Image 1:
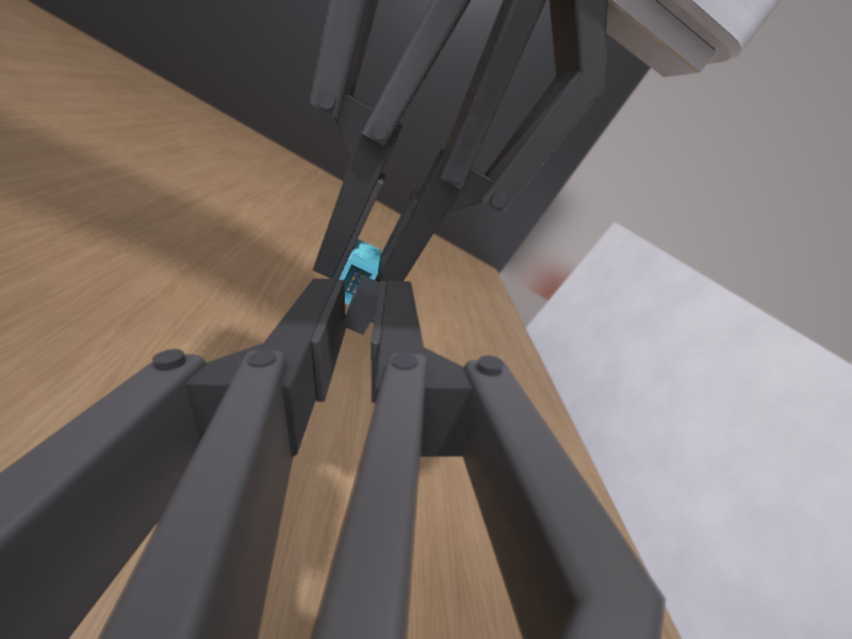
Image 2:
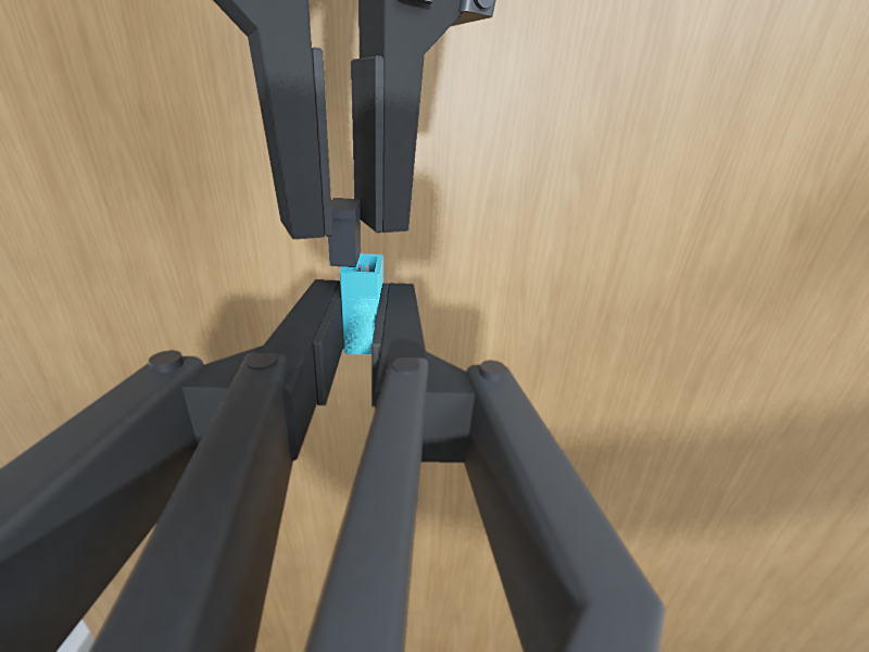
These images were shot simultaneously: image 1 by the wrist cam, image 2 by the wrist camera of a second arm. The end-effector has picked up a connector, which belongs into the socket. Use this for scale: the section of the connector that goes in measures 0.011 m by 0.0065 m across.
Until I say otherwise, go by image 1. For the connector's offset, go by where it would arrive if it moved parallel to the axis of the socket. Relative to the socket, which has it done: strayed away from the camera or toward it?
away
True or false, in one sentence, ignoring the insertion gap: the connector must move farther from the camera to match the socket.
False, it must not move farther from the camera.
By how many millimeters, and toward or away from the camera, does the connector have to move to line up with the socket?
1.8 mm toward the camera.
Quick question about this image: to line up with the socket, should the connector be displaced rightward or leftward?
It should be displaced leftward.
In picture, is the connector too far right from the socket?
Yes
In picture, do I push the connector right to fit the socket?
No
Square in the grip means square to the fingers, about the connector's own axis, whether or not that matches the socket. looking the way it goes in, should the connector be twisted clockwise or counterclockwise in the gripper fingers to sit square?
counterclockwise
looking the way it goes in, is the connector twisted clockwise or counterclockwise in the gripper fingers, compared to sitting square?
clockwise
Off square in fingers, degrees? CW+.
+25°
